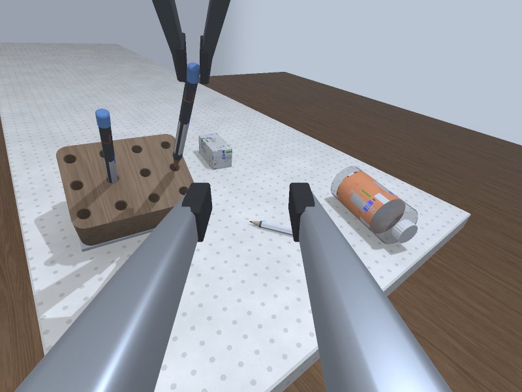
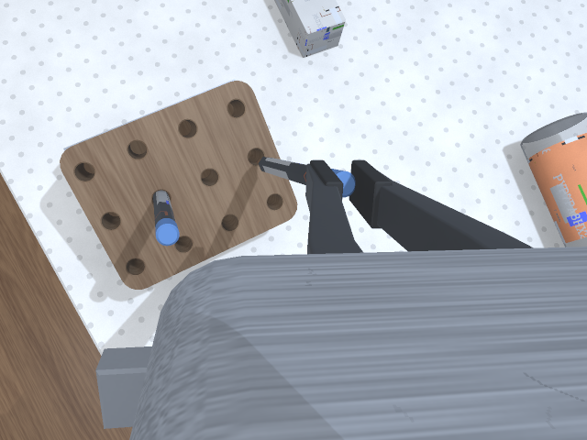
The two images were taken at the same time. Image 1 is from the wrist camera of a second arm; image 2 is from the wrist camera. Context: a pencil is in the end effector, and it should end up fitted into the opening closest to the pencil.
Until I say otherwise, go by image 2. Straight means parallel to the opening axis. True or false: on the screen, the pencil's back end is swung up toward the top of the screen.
True

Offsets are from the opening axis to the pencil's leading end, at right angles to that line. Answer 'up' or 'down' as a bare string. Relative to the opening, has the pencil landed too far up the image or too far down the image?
down

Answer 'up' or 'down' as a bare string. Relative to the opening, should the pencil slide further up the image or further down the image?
up
